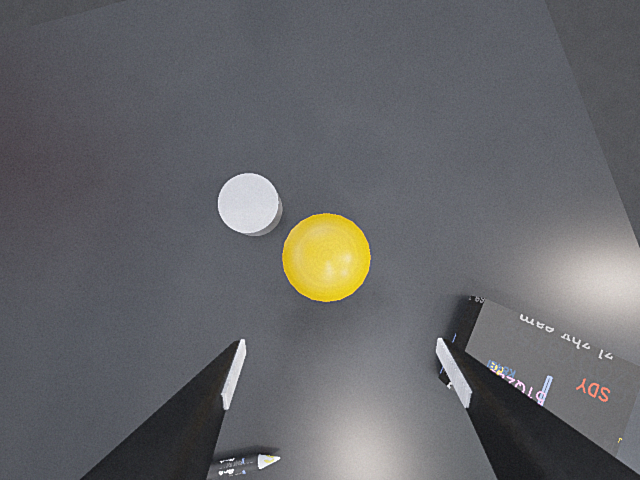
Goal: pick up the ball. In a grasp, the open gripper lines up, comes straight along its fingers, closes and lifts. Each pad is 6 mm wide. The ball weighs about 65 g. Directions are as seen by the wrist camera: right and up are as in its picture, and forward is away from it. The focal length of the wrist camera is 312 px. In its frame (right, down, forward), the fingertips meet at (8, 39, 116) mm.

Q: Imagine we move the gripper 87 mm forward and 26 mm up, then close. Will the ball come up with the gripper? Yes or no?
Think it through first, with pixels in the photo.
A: Open fingertips: (277, 261) and (386, 260)
Their height above the table: 39 mm
Way in: clear.
The fingers overlap it by 20 mm from their tips.
Width at the pads: 55 mm
Once gripped, the pads press on it about 20° from head-on.
Weight: about 65 g
Center of mass: (326, 257)
The pads can hold that.
Answer: Yes

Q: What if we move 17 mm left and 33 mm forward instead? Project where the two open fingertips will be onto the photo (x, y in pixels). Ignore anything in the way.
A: (226, 322) and (375, 321)

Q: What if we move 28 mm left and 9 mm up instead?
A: (170, 321) and (361, 320)

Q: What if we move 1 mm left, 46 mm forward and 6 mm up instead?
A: (264, 304) and (401, 303)

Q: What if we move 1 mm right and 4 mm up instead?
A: (247, 335) and (438, 334)

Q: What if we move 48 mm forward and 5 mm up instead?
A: (267, 304) and (402, 303)

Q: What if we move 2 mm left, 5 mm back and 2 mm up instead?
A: (236, 344) and (436, 343)

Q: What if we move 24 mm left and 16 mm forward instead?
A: (197, 333) and (365, 332)

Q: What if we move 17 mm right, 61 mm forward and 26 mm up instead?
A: (300, 262) and (425, 261)
